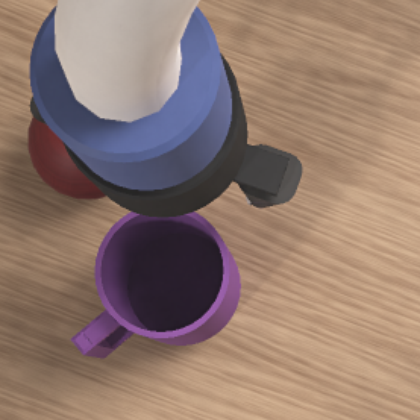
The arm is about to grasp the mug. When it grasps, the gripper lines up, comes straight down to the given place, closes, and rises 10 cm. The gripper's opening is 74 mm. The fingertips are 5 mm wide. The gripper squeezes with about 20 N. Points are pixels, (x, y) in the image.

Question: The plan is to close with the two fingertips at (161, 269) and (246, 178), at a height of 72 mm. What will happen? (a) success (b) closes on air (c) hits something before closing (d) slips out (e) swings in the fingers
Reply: a
